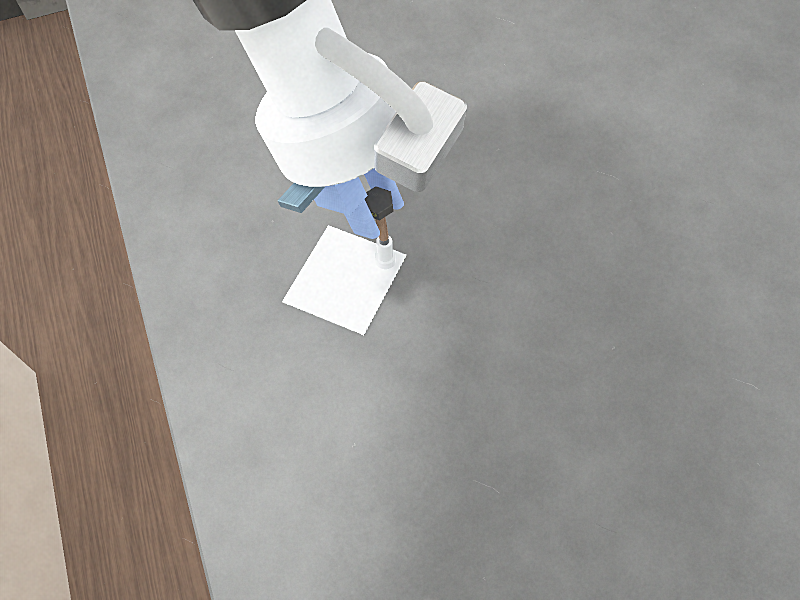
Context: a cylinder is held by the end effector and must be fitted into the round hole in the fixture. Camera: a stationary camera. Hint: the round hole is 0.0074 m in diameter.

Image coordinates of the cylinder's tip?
(383, 237)

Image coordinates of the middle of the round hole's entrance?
(384, 241)

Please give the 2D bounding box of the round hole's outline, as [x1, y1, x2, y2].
[379, 236, 389, 245]

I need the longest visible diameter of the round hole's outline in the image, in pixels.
10 px

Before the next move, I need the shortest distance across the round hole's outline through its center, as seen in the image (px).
9 px

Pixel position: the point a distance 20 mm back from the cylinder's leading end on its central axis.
(380, 221)

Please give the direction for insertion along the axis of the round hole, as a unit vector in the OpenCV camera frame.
[0.02, 0.49, 0.87]

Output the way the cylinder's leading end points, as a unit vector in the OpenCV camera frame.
[0.08, 0.47, 0.88]

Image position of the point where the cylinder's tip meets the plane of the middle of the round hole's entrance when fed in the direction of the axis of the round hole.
(384, 242)

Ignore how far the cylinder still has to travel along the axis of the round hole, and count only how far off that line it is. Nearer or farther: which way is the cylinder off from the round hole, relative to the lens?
Nearer

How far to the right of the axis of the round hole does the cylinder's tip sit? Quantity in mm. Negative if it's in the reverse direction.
-0.1

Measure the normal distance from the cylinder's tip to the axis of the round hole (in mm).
1.5 mm
